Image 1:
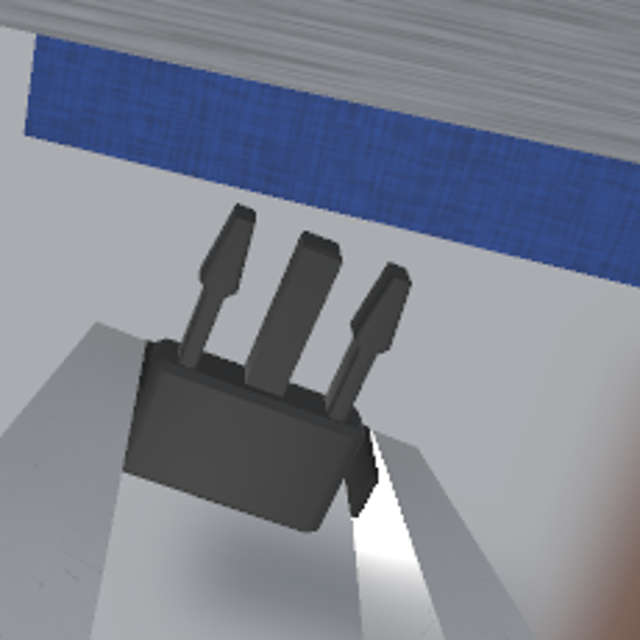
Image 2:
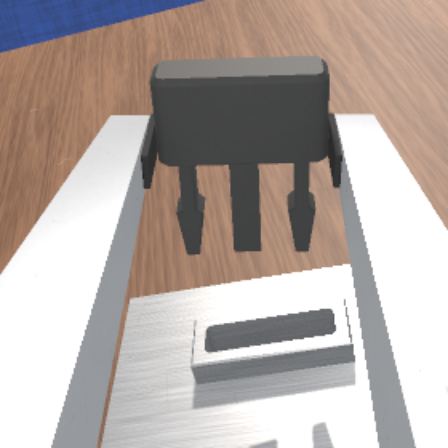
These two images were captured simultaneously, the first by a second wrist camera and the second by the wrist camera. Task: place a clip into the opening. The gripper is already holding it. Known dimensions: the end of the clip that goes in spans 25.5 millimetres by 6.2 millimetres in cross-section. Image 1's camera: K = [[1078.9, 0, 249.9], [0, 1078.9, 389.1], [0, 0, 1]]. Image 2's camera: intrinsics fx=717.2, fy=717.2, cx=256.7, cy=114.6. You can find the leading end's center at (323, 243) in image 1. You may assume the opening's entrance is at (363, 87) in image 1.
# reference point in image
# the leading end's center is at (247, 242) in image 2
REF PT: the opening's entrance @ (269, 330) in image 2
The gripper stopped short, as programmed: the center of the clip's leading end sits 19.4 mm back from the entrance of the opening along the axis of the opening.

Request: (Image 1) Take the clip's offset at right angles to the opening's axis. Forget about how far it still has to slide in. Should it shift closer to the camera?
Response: Yes
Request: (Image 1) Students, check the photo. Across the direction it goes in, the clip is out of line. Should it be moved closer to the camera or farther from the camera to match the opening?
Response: Closer
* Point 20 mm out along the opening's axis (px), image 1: (321, 257)
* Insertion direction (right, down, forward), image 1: [0.21, -0.89, -0.40]
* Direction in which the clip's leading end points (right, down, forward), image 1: [0.37, -0.84, -0.40]
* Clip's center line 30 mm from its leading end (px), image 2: (241, 105)
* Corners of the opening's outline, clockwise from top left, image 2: (206, 326), (333, 307), (336, 333), (204, 353)
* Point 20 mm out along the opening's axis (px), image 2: (249, 255)
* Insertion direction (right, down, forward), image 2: [0.20, 0.84, 0.50]
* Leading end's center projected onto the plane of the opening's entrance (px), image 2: (267, 314)
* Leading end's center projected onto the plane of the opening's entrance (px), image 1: (363, 82)
